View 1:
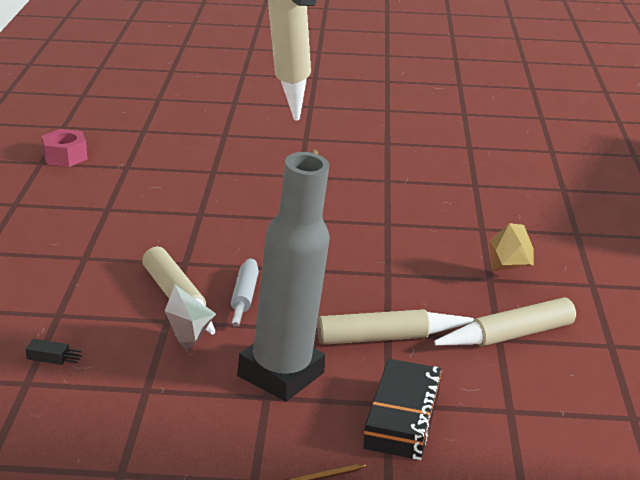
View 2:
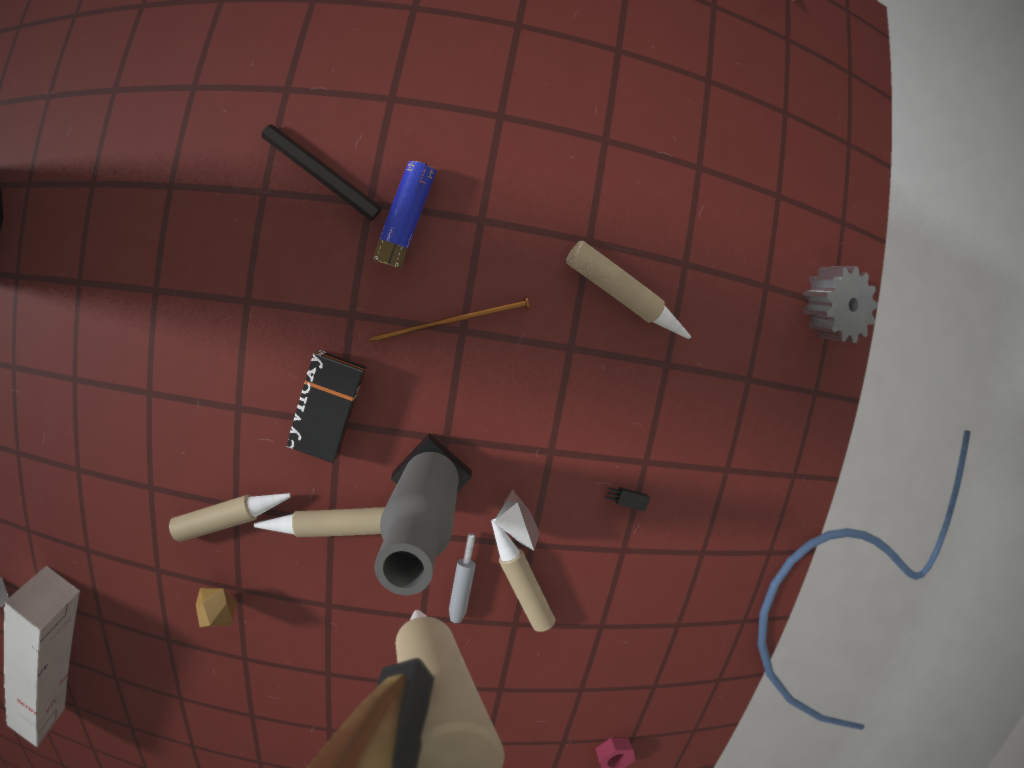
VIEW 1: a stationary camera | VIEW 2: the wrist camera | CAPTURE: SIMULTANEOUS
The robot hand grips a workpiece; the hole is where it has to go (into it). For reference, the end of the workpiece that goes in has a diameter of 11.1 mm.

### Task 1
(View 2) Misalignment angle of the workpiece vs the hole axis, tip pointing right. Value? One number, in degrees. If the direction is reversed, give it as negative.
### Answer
-6.7

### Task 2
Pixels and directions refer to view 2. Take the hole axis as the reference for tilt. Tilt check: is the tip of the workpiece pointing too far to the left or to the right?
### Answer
left

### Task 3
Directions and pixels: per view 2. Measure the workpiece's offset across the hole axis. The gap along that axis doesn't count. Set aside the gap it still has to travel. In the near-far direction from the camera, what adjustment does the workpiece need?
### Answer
Move it nearer the camera.

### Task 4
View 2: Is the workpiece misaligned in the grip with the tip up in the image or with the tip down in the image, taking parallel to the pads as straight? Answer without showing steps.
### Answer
Down

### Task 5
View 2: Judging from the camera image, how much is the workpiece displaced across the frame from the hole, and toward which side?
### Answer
7.0 mm toward the right

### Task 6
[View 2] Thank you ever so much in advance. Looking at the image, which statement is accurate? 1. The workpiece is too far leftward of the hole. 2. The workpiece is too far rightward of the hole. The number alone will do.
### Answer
2

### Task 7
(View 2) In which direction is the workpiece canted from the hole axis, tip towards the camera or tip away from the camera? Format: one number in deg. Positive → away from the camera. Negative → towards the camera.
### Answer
+15.4
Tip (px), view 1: (296, 118)
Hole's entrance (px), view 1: (307, 163)
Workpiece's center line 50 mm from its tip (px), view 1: (288, 16)
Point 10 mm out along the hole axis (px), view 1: (310, 141)
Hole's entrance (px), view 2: (403, 569)
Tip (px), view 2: (417, 613)
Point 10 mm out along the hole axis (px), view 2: (399, 584)
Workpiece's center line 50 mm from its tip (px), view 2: (437, 688)
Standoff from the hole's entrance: 17.4 mm
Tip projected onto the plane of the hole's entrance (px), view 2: (422, 585)
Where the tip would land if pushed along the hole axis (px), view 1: (292, 155)

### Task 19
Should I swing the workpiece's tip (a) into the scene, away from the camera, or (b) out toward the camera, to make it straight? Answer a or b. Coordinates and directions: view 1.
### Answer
b

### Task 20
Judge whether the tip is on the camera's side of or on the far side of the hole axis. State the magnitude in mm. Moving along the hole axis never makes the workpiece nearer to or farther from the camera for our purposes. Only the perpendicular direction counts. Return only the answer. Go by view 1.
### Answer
Far side, 4.5 mm

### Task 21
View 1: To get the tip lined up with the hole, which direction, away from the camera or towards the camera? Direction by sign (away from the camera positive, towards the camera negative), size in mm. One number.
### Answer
-4.5
